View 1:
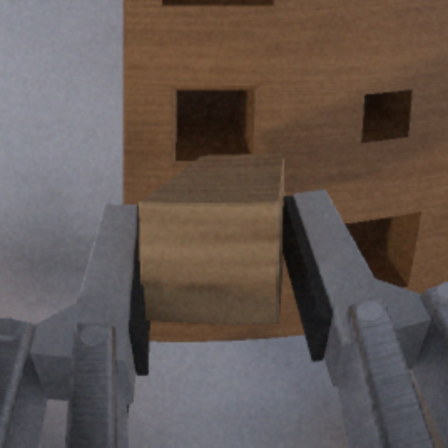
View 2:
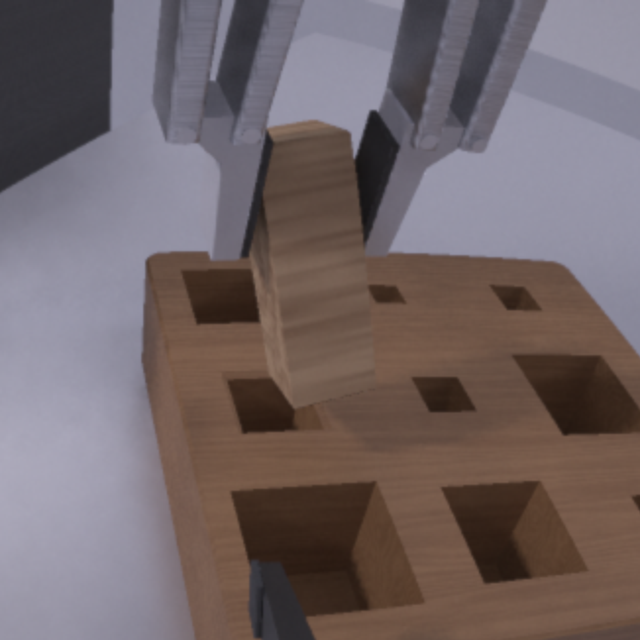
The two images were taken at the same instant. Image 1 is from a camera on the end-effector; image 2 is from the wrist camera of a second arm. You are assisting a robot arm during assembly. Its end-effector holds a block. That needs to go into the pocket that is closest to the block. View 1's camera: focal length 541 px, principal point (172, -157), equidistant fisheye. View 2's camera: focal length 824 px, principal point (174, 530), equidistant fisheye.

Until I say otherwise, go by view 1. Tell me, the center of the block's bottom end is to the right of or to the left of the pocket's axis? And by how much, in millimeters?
right, 4 mm

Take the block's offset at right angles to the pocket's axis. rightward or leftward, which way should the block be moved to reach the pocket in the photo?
leftward

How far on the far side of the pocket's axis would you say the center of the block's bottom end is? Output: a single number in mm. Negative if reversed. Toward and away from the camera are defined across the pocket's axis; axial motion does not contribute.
17

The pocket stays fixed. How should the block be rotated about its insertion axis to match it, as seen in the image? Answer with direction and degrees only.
clockwise 3 degrees

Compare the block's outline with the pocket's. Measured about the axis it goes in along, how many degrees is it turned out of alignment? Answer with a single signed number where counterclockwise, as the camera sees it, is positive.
+3 degrees

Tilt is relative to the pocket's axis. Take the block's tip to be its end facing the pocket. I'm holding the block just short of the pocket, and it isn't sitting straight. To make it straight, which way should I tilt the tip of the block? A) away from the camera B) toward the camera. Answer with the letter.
B

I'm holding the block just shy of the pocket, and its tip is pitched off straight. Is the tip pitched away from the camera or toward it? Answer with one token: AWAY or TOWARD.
AWAY

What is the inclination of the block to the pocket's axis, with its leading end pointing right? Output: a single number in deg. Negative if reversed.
8

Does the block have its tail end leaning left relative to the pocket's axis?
yes
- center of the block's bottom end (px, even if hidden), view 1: (243, 192)
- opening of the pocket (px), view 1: (215, 128)
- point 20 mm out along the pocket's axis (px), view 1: (220, 148)
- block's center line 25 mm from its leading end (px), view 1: (235, 209)
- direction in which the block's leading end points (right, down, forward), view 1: [0.21, 0.43, 0.88]
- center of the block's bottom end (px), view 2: (321, 381)
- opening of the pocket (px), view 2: (275, 399)
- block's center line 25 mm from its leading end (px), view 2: (312, 306)
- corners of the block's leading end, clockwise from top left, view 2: (271, 374), (344, 357), (374, 389), (295, 409)
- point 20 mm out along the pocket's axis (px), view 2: (283, 351)
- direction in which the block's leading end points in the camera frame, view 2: [0.19, 0.79, 0.59]
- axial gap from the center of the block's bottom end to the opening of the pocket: 21 mm
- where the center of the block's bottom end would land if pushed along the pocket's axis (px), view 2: (309, 430)
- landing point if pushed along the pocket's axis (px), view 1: (236, 168)

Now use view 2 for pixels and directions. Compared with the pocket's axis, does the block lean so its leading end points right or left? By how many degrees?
right, 17 degrees

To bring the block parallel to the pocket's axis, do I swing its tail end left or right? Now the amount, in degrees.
right, 17 degrees
